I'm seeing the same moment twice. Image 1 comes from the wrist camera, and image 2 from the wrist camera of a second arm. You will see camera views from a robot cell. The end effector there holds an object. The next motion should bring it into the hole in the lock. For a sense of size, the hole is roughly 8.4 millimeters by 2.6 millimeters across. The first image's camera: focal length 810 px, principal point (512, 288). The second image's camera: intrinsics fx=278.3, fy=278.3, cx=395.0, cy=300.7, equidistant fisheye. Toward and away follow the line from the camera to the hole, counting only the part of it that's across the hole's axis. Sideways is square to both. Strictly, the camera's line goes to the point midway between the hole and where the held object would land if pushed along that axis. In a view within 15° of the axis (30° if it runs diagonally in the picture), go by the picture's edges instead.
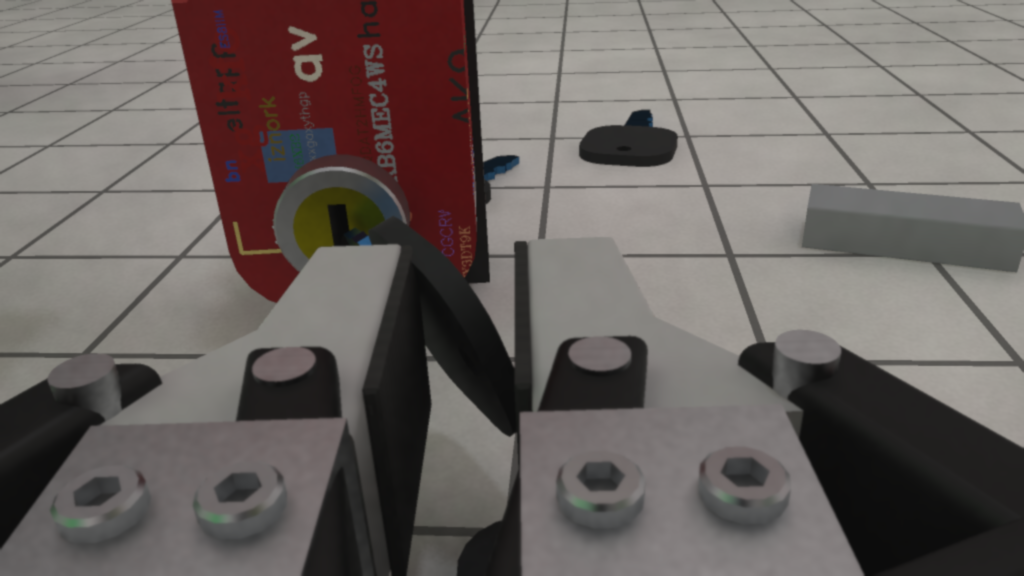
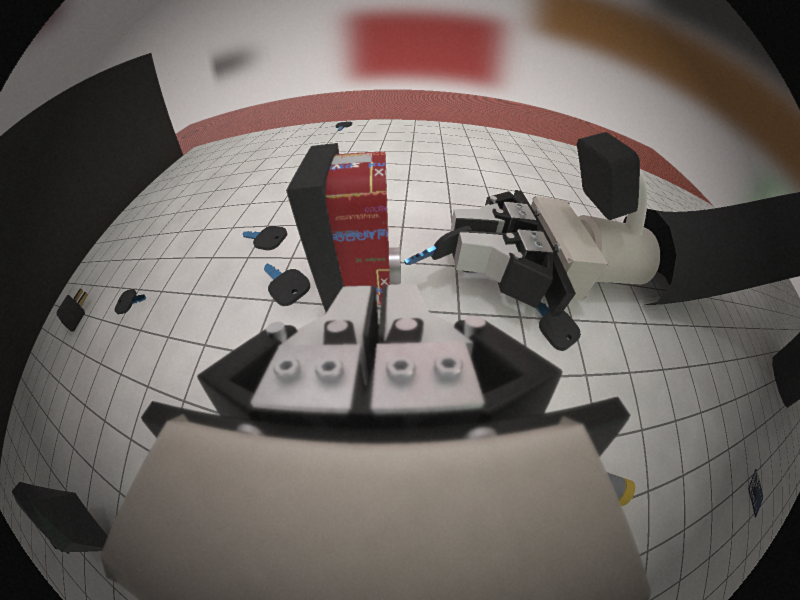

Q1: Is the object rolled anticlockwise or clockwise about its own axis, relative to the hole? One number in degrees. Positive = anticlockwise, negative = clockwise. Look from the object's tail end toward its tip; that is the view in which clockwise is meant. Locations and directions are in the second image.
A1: 19
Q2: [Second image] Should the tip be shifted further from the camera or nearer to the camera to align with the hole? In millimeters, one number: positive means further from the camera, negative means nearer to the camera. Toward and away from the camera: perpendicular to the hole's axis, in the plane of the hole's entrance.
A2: -1.4
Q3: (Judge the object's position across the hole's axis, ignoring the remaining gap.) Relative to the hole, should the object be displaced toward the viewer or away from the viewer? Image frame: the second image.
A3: Toward the viewer
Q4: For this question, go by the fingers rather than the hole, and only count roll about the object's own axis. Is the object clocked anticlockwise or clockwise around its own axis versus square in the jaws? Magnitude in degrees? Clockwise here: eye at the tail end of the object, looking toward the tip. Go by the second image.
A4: Anticlockwise, 19°
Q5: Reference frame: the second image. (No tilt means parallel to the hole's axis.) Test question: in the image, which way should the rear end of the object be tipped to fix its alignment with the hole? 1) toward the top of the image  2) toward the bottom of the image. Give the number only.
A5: 2
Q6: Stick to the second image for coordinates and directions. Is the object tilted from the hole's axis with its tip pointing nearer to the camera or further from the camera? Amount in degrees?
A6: Nearer, 20°
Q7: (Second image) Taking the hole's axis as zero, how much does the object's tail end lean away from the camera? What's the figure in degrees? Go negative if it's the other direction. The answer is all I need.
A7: 20
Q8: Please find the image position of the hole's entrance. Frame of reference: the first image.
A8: (340, 230)
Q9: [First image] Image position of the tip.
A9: (352, 237)
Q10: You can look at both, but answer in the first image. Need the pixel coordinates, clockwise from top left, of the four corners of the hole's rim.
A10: (327, 204), (345, 203), (353, 255), (335, 256)
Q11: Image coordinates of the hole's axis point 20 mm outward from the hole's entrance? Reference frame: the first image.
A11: (318, 296)
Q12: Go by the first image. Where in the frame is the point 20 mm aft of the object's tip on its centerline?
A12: (410, 290)
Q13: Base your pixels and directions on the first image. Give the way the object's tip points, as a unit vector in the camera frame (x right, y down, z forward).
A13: [-0.51, -0.38, 0.77]
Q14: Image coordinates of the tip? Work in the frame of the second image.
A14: (405, 262)
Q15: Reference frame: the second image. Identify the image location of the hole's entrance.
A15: (400, 265)
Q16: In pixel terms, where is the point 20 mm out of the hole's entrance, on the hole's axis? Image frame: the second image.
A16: (437, 264)
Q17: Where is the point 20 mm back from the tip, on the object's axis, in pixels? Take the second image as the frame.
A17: (436, 249)
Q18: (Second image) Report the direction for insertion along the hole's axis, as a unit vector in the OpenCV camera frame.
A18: [-1.00, 0.03, -0.01]
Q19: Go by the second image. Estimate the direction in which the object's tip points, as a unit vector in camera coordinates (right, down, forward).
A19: [-0.87, 0.41, -0.28]
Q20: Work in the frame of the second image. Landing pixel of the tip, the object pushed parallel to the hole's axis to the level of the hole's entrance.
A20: (399, 262)
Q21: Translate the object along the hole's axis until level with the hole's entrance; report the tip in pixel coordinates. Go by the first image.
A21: (355, 229)
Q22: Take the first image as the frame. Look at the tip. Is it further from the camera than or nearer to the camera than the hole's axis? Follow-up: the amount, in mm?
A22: Nearer, 1.0 mm
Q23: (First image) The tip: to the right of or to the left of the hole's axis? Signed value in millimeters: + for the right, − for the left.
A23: 1.9
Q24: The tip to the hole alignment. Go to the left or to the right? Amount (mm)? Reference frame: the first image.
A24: Left, 1.9 mm
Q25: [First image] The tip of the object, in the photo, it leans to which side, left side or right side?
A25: left
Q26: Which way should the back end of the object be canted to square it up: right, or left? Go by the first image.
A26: It should be canted left.
